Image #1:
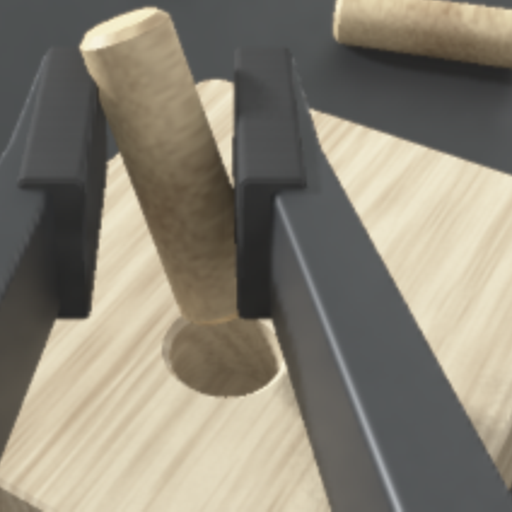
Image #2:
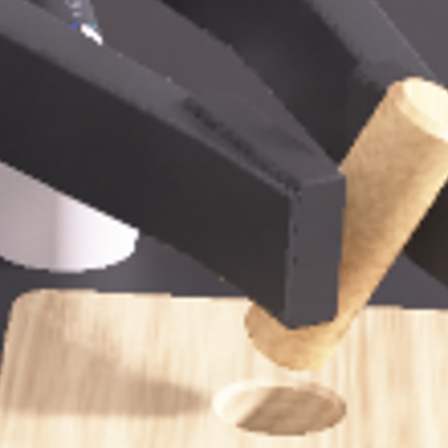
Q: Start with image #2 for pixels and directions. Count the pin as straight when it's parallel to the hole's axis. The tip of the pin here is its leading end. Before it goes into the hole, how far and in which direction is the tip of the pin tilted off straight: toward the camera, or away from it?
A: 5° away from the camera
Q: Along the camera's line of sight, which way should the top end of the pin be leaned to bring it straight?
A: Away from the camera
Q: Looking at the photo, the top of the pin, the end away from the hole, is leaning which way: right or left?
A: right
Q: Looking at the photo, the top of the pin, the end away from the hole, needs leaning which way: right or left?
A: left
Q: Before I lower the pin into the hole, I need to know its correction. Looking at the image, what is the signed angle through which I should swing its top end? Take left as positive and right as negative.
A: 26°
